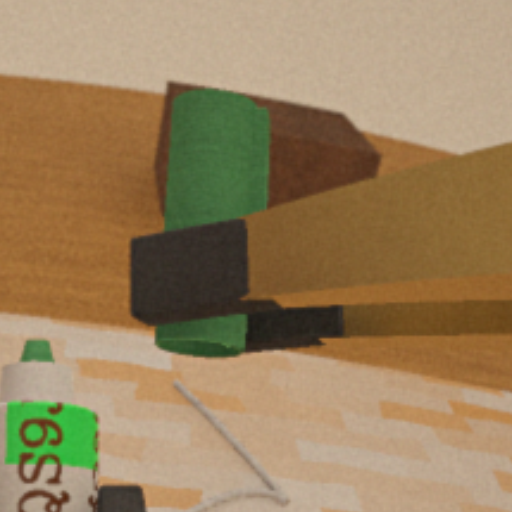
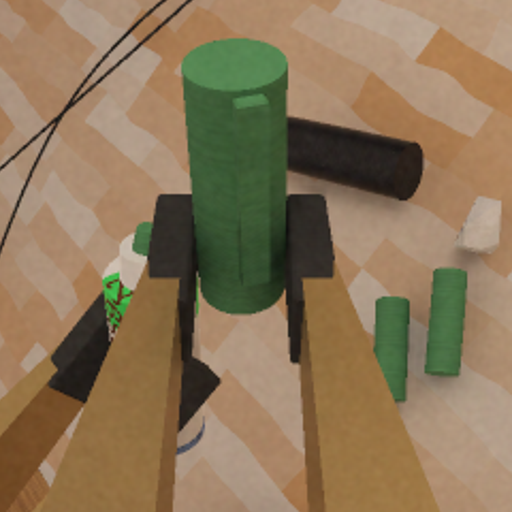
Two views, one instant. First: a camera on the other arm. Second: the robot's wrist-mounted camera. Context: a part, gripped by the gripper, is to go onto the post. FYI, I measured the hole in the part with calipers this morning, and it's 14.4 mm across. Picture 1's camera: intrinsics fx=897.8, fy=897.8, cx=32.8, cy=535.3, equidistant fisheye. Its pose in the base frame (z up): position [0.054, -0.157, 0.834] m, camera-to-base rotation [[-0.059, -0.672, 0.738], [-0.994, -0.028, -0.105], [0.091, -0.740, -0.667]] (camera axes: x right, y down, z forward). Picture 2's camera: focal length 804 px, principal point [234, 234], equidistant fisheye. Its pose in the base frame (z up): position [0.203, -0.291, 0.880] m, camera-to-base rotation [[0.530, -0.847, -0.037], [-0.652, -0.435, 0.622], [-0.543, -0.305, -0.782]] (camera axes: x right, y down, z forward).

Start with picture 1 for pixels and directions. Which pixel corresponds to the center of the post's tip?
[37, 341]

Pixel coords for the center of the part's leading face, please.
[199, 349]

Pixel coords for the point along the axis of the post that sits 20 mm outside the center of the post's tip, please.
[39, 234]

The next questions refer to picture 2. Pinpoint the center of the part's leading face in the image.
[242, 284]

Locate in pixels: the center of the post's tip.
[145, 227]

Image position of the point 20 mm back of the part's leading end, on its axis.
[239, 203]

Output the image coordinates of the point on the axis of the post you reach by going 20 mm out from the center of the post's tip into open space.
[139, 144]

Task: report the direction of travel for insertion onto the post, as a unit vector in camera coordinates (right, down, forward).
[0.00, 0.82, 0.58]

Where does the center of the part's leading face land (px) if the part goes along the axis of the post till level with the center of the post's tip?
[242, 289]

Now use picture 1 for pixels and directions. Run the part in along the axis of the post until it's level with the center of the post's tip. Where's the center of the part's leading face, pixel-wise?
[199, 355]

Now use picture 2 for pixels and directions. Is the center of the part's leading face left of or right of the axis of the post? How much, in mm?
19 mm right

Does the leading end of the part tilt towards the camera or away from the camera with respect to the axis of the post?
away

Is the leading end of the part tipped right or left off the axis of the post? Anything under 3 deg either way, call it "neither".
neither

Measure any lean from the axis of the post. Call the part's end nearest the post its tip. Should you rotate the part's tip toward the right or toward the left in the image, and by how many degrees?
Toward the left, 2°

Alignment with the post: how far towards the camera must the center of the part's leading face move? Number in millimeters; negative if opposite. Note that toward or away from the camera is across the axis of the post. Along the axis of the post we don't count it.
-22

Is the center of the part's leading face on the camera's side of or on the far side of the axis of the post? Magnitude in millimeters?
22 mm to the camera's side
